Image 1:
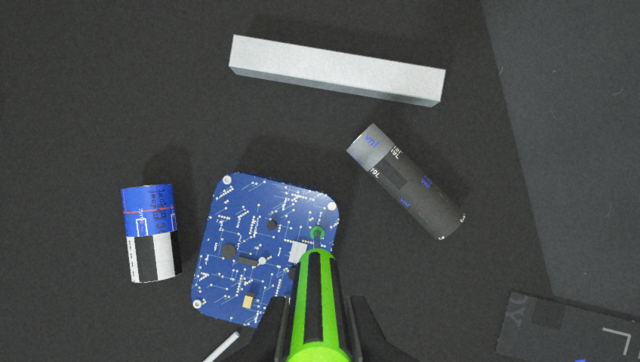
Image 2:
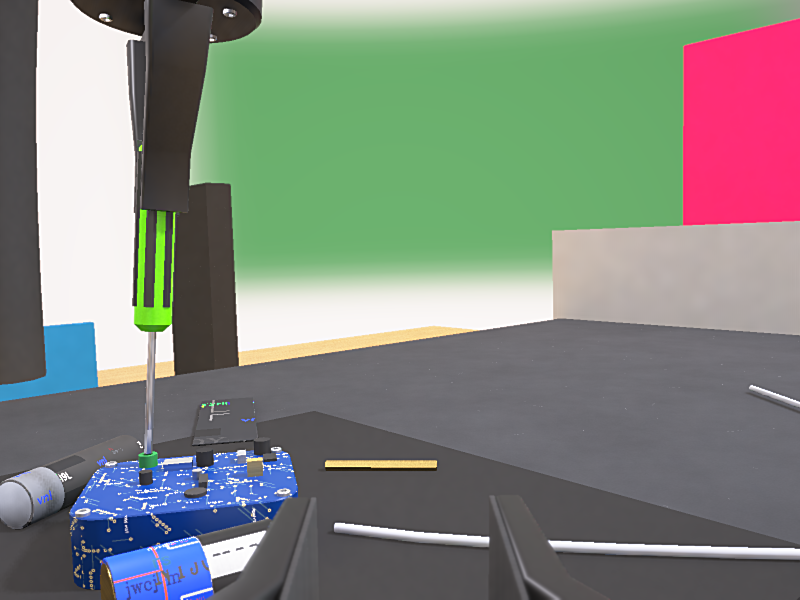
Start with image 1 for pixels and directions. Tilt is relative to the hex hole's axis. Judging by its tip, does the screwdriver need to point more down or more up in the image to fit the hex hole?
down
